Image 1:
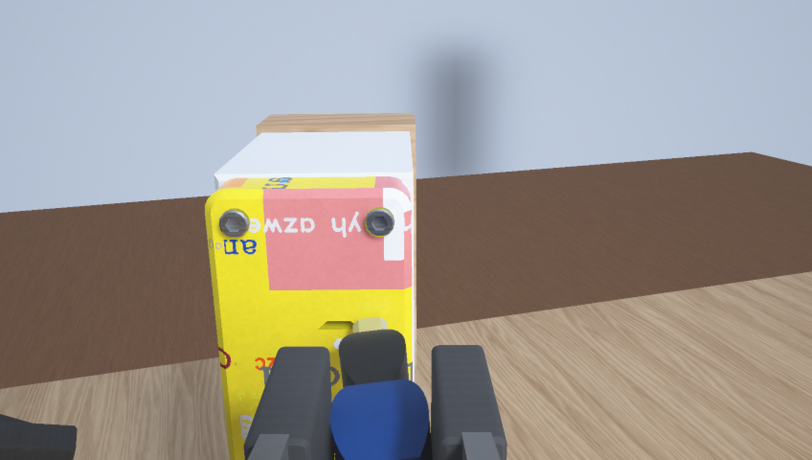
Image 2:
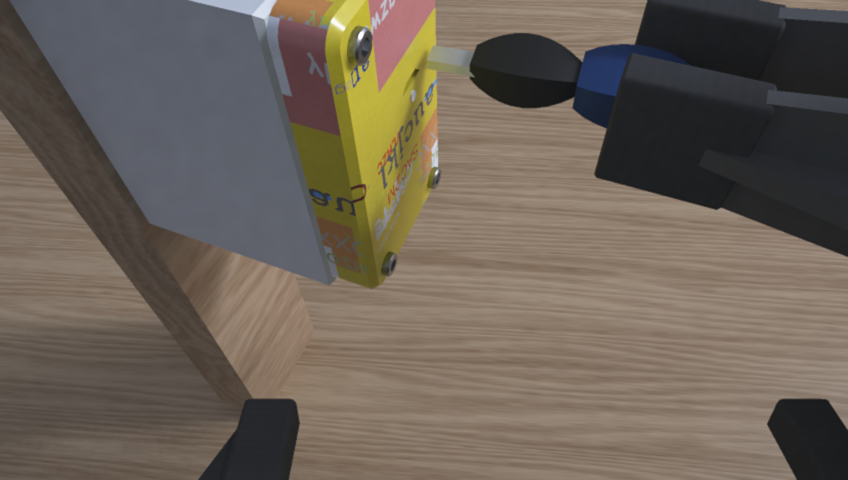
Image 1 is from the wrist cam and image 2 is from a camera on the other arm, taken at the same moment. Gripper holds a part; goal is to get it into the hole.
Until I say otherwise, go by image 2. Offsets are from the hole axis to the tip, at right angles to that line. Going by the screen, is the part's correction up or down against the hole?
The correction is down on the screen.
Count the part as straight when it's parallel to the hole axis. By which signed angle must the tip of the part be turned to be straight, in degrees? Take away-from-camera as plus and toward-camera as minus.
+3.6°
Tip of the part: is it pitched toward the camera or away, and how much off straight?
Toward, 3.6°
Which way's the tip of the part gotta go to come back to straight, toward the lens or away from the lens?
Away
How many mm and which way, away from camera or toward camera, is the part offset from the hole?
3 mm away from the camera.
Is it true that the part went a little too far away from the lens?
Yes
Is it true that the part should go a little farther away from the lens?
No
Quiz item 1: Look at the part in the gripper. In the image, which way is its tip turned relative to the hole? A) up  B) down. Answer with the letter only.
B
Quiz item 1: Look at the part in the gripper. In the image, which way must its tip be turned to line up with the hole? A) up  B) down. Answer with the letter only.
A
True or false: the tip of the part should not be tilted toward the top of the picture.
False
